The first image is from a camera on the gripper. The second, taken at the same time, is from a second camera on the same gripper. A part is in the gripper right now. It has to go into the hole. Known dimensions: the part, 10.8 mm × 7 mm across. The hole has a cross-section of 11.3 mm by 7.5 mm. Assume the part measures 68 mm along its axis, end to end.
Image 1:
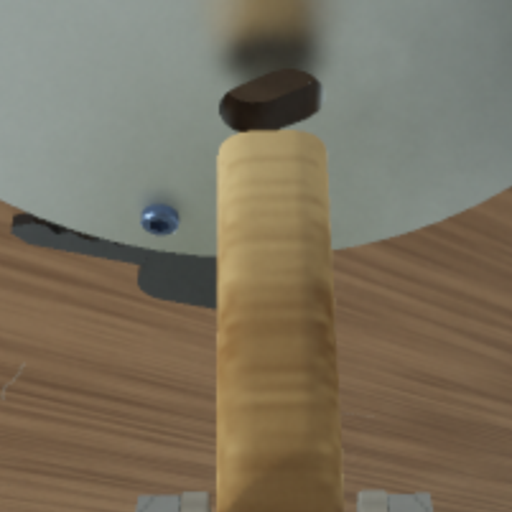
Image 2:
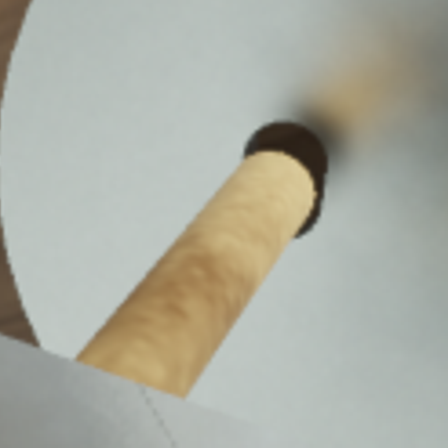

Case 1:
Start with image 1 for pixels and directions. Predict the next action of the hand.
Twist the part 28° counterclockwise, as seen from its back end. Then slide it straight in.
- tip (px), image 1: x=272, y=155
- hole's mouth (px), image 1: x=271, y=103
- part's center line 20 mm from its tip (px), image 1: x=276, y=332
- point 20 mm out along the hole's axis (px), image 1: x=272, y=272
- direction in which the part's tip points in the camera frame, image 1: [-0.01, -0.93, 0.37]
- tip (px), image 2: x=259, y=207
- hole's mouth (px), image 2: x=282, y=182
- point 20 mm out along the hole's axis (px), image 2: x=210, y=273
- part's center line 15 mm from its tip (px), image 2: x=202, y=283
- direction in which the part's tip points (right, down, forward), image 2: [0.44, -0.43, 0.79]
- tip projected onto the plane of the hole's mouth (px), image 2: x=280, y=181
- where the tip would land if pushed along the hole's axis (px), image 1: x=272, y=104
